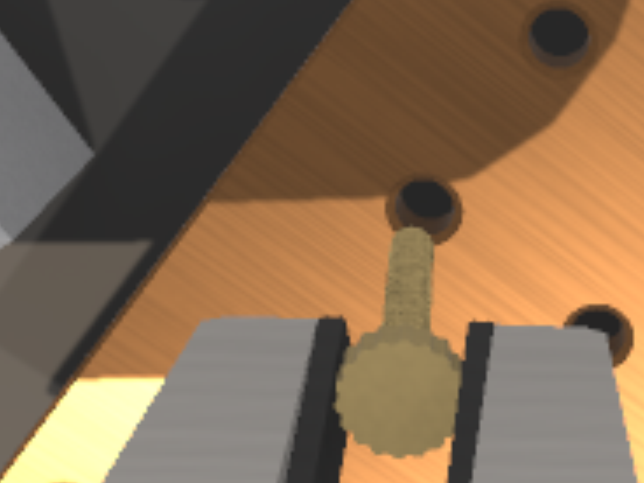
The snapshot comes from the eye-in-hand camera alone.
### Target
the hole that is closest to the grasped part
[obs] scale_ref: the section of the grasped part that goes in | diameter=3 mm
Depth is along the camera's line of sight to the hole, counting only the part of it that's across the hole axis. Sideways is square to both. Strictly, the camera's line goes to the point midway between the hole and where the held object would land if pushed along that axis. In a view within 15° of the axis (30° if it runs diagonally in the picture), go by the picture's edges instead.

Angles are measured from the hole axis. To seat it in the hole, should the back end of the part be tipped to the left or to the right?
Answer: left
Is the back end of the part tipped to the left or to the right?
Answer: right
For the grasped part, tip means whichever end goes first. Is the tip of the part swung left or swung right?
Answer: It's swung left.
